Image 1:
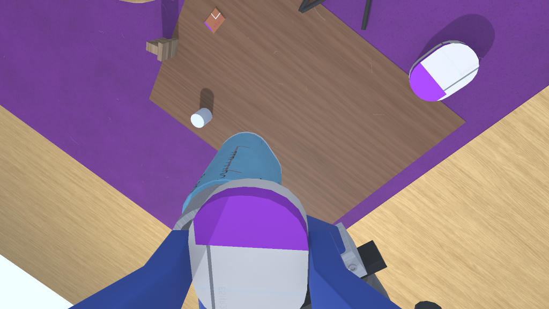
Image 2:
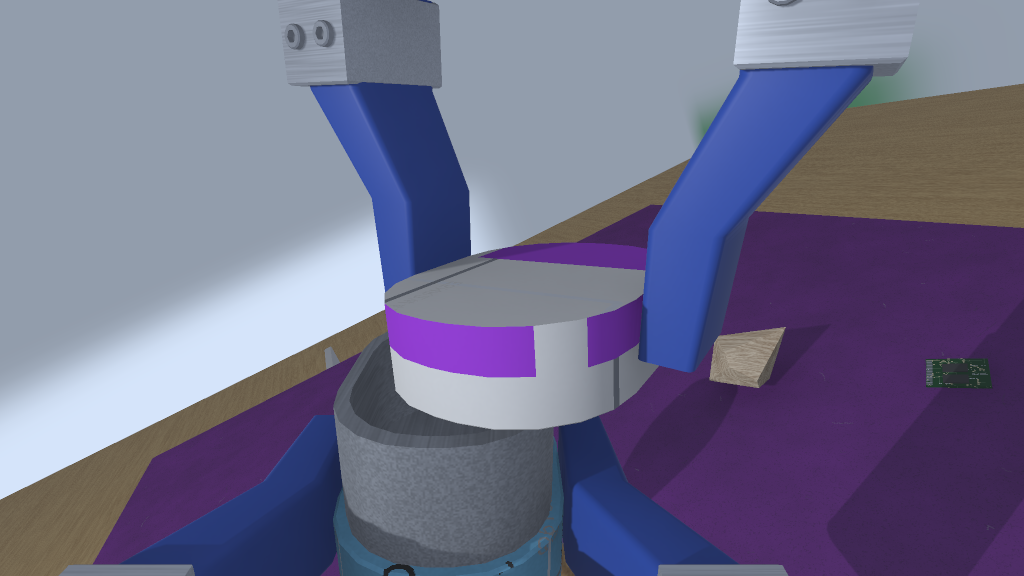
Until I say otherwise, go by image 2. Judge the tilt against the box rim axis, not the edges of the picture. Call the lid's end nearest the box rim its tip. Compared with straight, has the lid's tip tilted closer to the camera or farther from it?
Closer to the camera.

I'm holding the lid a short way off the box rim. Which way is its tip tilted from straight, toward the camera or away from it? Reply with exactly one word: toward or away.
toward

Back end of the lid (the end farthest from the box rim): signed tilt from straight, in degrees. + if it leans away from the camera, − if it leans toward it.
2.7°

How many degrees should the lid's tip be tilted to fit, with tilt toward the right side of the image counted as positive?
-3.4°

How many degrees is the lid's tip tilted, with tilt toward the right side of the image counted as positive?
3.4°

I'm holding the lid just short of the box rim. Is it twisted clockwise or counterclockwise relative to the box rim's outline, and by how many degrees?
Clockwise, 32.3 degrees.

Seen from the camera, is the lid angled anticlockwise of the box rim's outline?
No

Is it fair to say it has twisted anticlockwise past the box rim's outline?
No

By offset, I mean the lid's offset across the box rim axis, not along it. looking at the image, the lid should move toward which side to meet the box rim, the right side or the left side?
the left side
